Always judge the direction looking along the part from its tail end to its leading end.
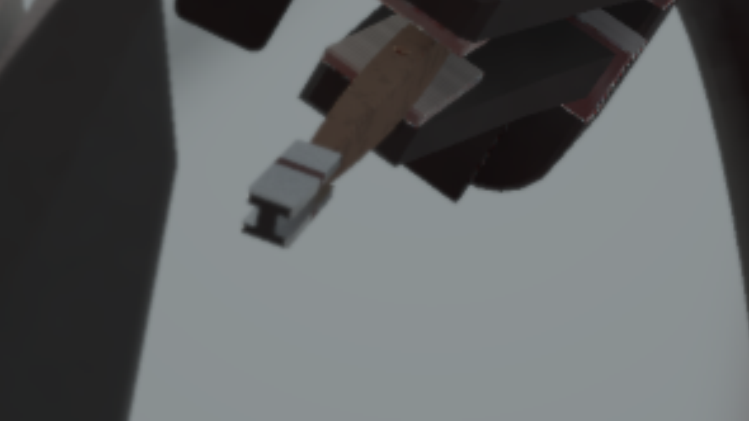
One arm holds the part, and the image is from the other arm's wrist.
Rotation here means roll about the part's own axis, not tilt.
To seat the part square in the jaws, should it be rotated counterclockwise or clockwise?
Counterclockwise
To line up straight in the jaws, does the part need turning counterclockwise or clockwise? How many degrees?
16.2 deg counterclockwise
